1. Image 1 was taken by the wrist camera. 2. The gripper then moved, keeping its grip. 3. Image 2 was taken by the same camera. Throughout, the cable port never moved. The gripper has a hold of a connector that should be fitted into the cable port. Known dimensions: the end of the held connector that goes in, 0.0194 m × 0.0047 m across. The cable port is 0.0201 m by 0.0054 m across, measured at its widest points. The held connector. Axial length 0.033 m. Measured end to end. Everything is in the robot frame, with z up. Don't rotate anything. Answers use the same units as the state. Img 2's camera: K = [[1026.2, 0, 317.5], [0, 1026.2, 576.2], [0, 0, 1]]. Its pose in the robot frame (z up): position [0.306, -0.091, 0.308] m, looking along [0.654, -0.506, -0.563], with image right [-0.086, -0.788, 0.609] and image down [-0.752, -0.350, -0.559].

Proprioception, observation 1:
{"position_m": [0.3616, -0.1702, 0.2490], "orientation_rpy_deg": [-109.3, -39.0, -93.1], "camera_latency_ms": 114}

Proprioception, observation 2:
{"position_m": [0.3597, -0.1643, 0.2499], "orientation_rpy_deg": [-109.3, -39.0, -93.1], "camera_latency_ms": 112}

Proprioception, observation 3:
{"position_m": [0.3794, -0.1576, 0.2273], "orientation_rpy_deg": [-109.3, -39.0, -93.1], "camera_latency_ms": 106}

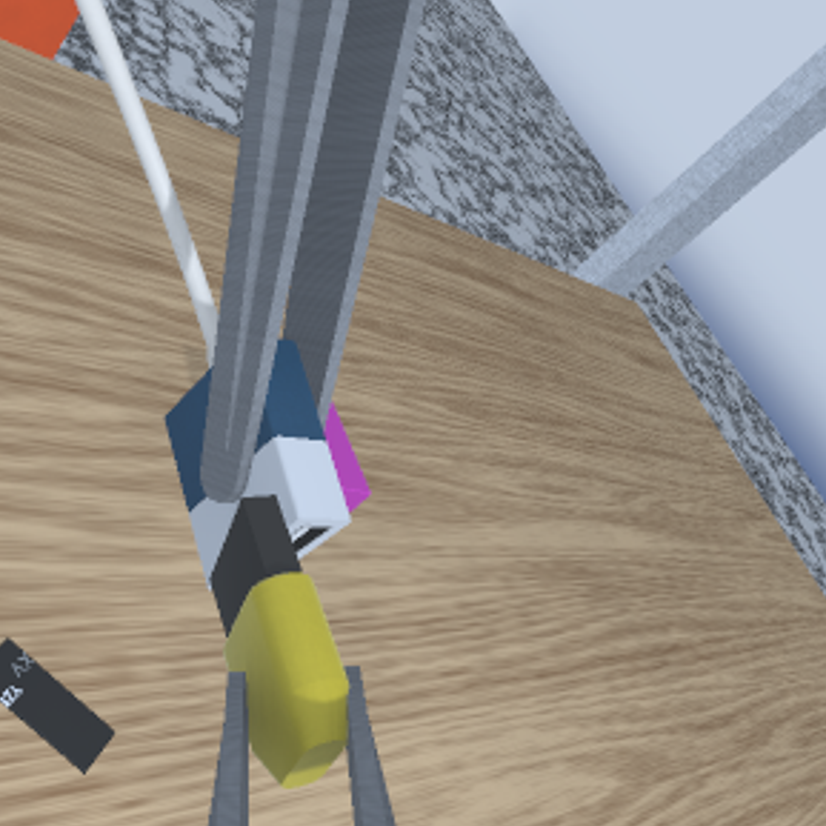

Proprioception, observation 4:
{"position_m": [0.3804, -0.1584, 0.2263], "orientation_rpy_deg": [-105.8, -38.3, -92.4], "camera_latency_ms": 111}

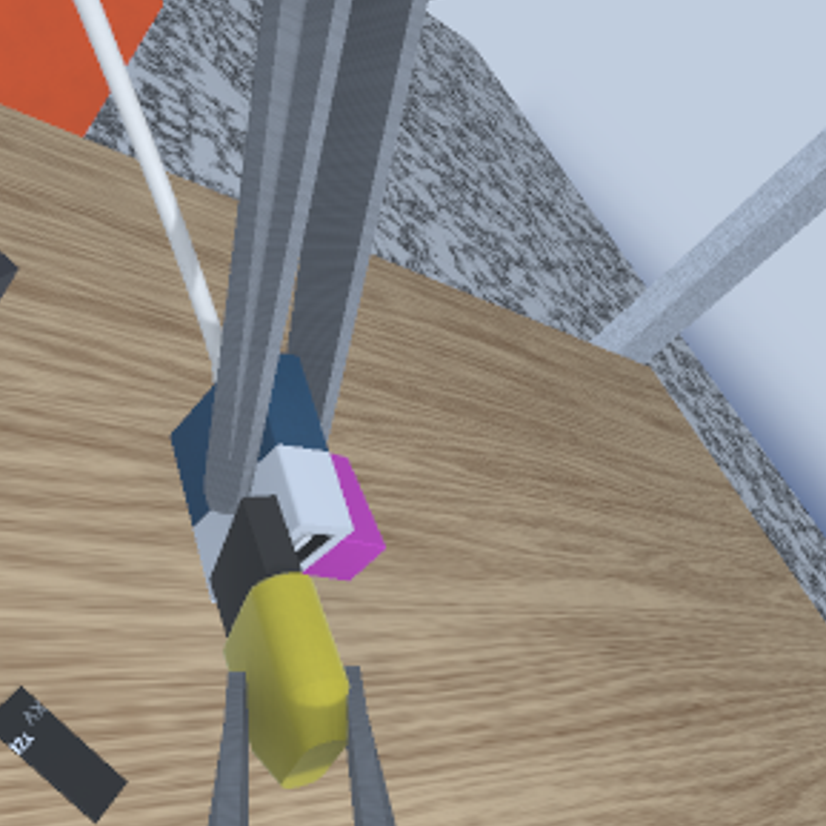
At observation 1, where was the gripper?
[0.3616, -0.1702, 0.2490]
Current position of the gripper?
[0.3804, -0.1584, 0.2263]
